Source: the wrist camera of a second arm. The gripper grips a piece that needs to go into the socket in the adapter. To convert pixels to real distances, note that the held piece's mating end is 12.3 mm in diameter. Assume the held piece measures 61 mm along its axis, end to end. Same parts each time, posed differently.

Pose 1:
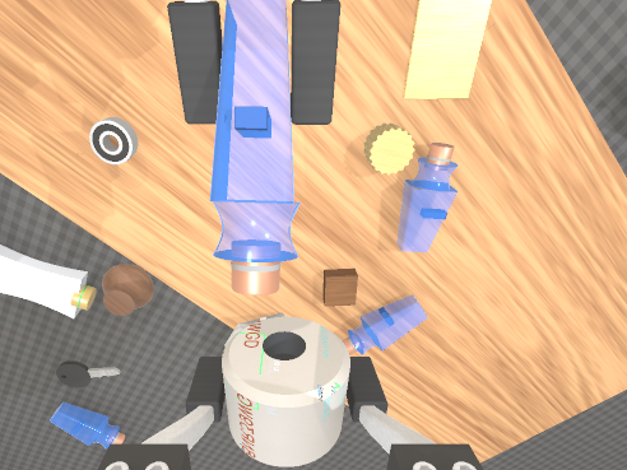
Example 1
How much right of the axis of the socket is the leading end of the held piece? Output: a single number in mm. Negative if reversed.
-7.5

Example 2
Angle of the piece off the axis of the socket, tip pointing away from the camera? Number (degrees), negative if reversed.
-19

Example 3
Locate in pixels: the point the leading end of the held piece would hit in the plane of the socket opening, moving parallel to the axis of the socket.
(258, 346)

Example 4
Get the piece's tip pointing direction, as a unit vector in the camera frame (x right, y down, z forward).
[-0.03, 0.96, 0.28]

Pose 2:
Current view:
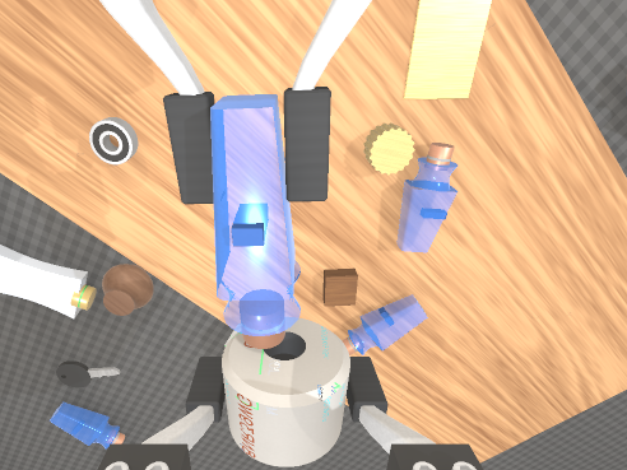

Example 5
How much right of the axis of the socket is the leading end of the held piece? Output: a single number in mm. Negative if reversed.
-5.8

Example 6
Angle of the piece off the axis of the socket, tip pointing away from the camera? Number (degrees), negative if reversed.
1

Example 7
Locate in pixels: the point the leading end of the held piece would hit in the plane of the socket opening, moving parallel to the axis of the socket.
(264, 339)

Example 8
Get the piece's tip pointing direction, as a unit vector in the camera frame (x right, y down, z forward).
[0.04, 0.81, 0.59]

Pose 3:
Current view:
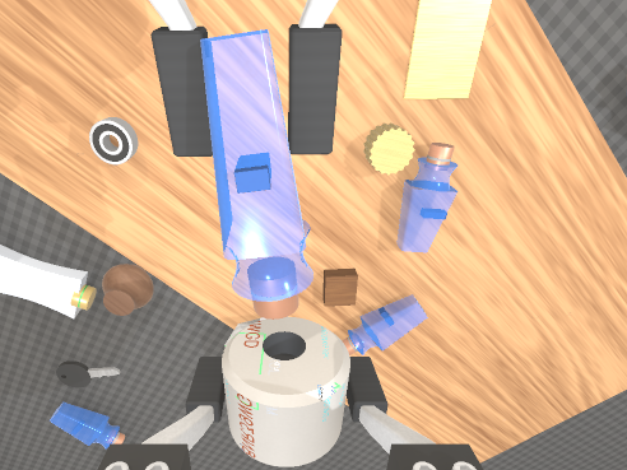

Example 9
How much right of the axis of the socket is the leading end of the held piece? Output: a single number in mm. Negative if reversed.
-2.1

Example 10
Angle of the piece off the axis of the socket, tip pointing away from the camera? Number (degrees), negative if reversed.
-1

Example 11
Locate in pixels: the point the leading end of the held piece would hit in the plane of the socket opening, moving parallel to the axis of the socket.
(276, 341)

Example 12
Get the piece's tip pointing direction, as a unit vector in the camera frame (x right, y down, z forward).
[0.12, 0.82, 0.55]

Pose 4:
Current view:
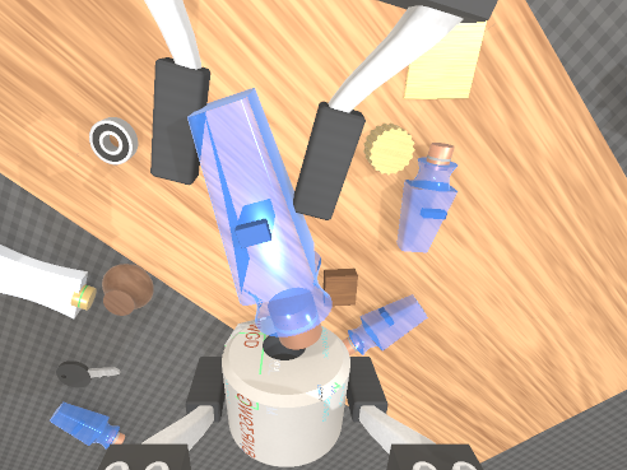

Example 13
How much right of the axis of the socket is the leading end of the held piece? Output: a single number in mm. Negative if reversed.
4.7

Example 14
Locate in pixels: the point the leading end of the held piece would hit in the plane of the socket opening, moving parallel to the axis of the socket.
(300, 346)

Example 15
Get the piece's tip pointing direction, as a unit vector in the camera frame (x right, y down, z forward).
[0.29, 0.79, 0.54]

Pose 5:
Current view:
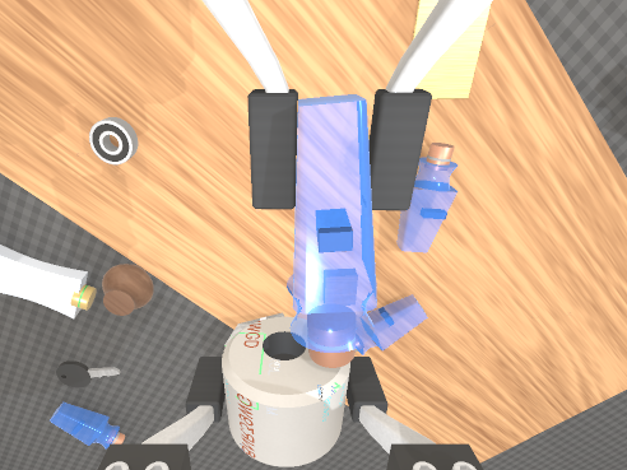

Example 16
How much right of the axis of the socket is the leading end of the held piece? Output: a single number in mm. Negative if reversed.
13.2

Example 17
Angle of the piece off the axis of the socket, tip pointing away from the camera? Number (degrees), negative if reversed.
-3

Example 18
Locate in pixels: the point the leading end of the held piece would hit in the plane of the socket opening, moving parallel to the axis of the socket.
(330, 360)

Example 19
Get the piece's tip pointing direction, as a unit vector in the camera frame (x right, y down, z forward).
[0.09, 0.85, 0.53]

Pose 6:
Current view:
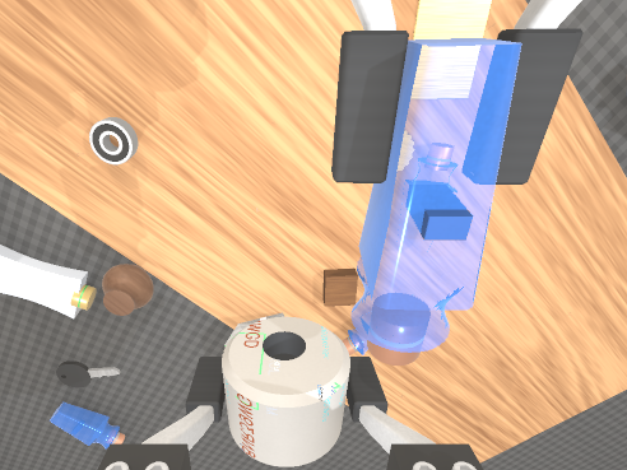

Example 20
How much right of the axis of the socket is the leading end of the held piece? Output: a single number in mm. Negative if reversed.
28.0

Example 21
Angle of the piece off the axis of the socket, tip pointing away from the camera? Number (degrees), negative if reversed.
2

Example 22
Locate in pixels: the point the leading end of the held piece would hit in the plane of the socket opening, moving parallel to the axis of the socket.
(385, 380)

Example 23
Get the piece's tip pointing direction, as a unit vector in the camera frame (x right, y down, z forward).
[0.03, 0.80, 0.60]

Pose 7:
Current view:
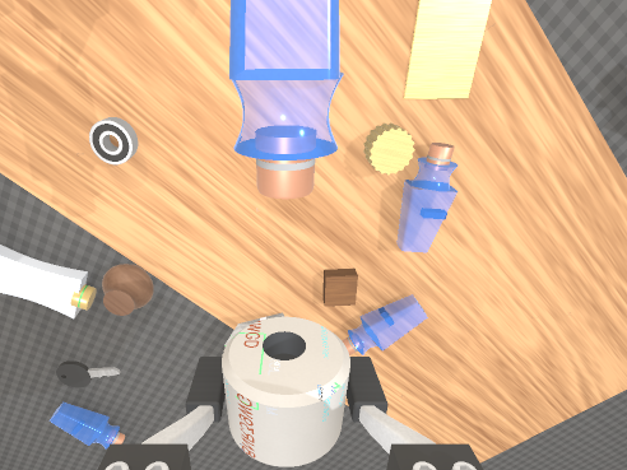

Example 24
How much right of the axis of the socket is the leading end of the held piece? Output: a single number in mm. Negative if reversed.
0.0

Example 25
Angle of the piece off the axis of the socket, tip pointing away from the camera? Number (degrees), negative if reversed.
0

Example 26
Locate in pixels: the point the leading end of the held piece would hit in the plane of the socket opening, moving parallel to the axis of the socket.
(284, 345)

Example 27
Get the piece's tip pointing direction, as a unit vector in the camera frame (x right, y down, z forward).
[0.01, 0.82, 0.57]

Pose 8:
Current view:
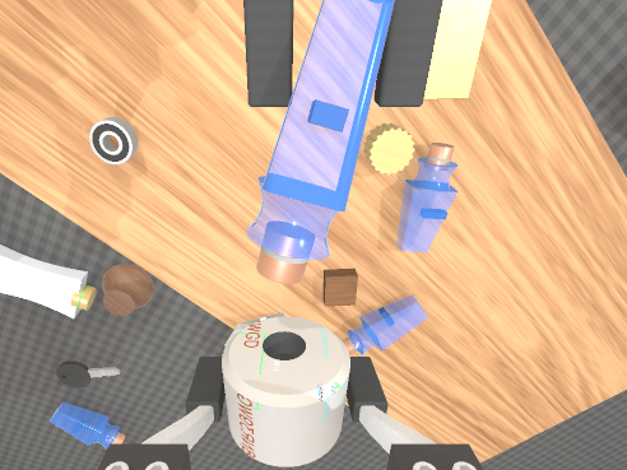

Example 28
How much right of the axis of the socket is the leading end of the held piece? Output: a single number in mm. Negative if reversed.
-1.5

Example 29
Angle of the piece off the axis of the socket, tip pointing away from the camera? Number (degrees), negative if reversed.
-8

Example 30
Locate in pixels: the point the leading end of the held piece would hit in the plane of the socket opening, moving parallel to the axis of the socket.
(279, 339)

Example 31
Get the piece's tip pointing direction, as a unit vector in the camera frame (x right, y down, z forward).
[-0.25, 0.86, 0.45]
